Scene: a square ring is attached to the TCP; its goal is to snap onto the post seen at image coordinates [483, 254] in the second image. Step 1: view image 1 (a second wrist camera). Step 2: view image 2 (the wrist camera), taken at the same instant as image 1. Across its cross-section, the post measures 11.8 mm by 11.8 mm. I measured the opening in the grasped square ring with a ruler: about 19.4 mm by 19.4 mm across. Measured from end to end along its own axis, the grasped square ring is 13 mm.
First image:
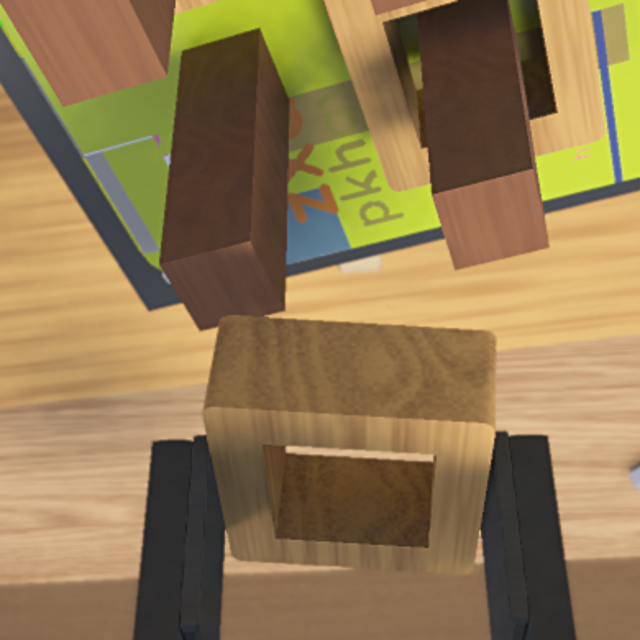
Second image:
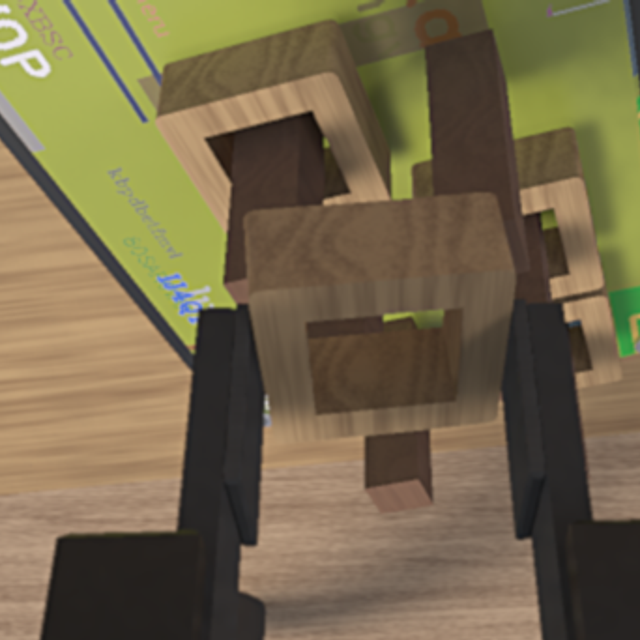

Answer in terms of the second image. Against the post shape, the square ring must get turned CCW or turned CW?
CCW
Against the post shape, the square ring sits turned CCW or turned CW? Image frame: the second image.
CW
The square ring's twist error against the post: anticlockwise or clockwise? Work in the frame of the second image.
The twist error is clockwise.
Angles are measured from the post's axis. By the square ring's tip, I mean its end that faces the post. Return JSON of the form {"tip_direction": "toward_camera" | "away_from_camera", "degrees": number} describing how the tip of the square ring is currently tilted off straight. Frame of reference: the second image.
{"tip_direction": "away_from_camera", "degrees": 2}
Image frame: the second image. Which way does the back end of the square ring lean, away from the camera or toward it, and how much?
Toward the camera, 2 degrees.
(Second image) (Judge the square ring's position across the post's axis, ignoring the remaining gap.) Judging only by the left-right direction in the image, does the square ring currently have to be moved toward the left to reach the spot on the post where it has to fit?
No
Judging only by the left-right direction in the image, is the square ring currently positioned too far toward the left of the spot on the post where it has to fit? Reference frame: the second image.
Yes
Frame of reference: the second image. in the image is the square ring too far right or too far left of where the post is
too far left
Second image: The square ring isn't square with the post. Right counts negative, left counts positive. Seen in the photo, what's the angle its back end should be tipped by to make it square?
6°
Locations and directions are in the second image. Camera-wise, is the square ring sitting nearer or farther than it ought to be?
nearer
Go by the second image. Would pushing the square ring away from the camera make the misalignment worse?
No
